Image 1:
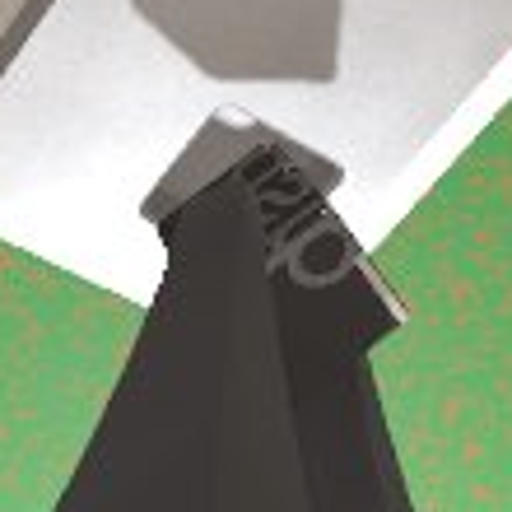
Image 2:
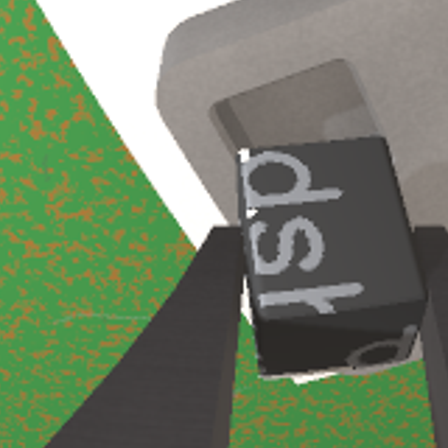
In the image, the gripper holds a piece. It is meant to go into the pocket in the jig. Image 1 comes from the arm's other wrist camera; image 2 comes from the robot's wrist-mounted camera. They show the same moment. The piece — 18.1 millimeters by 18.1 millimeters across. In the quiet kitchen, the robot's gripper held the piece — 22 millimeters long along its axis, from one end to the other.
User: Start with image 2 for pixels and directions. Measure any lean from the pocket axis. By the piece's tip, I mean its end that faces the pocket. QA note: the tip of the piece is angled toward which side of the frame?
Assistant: Left
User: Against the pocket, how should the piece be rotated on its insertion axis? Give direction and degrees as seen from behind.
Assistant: Anticlockwise 22°
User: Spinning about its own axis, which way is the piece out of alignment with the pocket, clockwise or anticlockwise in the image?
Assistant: It's out clockwise.
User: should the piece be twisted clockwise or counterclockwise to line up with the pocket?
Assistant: counterclockwise
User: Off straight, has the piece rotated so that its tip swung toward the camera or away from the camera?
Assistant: Toward the camera
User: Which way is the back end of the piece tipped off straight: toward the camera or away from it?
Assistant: The back end is tipped away from the camera.
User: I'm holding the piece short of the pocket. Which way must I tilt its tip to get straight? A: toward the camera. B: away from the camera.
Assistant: B
